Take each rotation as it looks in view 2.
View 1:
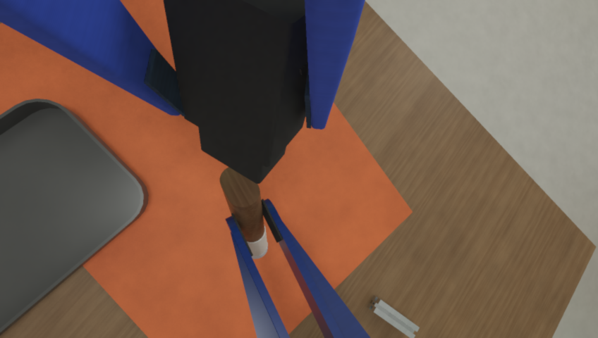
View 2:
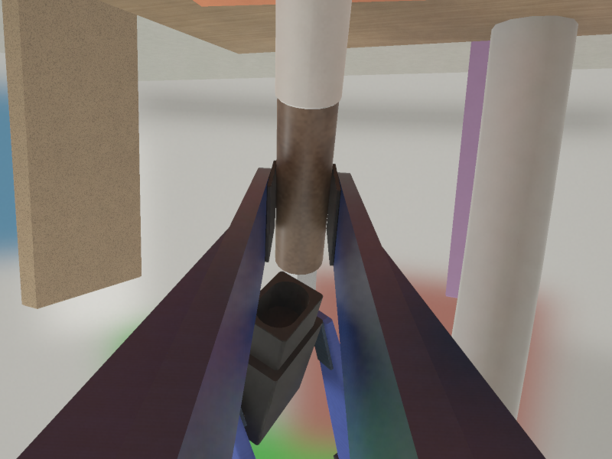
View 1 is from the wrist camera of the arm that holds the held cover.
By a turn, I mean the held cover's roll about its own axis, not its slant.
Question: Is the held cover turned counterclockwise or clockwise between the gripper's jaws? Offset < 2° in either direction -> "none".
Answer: Counterclockwise

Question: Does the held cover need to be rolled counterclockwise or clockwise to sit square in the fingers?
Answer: Clockwise
